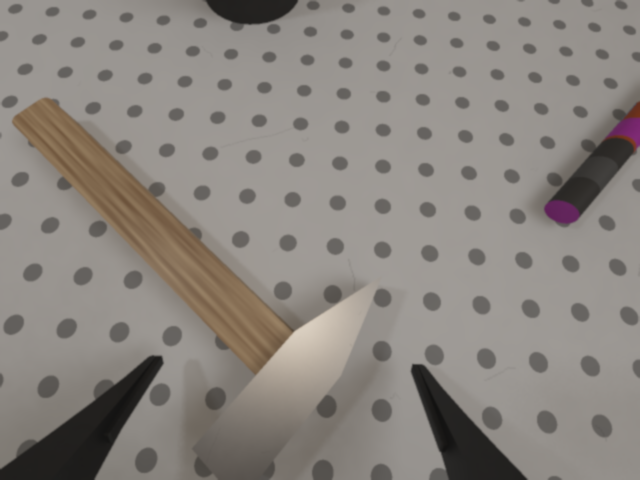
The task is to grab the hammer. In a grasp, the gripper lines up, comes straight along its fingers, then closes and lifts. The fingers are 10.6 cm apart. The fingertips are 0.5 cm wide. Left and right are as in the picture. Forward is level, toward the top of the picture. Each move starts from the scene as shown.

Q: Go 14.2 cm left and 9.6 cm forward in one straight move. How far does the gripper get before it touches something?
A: About 2.8 cm

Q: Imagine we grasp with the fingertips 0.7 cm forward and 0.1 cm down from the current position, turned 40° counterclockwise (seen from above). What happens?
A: It's held firmly, and lifts cleanly.
